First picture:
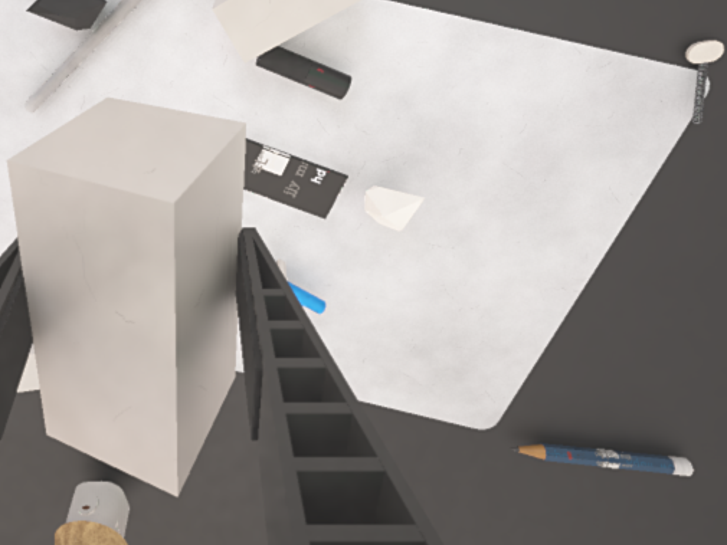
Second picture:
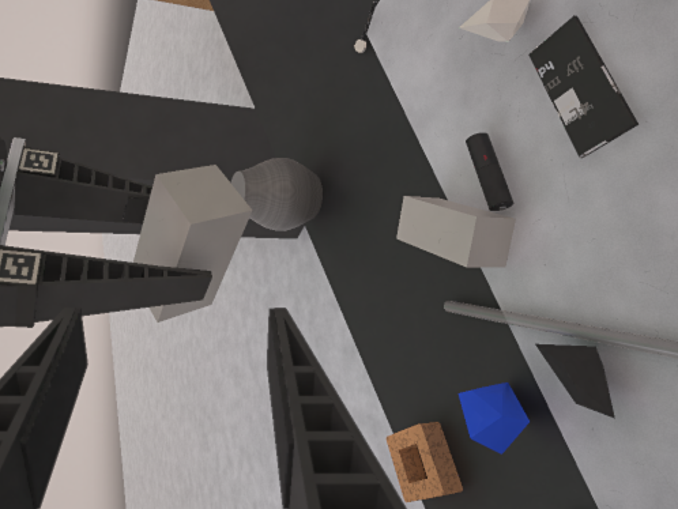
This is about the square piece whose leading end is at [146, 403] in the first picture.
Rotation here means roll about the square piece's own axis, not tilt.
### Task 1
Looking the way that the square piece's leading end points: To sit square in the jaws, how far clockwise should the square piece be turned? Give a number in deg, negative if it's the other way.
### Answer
-25
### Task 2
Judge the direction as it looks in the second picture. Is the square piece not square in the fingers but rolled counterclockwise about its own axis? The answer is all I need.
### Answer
Yes
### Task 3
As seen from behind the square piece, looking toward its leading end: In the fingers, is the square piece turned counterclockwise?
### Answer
No
